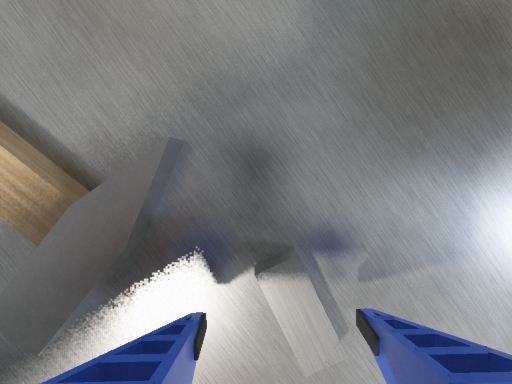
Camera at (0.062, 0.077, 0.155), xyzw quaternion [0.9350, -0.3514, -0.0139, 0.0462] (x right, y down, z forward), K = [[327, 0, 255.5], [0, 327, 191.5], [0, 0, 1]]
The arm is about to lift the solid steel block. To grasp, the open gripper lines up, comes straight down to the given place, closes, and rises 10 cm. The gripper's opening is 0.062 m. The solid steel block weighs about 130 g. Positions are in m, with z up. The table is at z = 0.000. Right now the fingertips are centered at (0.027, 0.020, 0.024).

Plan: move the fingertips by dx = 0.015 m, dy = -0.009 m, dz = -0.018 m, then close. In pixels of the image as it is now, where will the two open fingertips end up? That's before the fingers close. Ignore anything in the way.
(248, 295) and (379, 291)

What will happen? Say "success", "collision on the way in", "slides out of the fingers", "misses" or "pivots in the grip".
success

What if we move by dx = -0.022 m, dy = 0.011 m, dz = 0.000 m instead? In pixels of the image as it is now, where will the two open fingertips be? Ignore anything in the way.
(151, 335) and (299, 331)
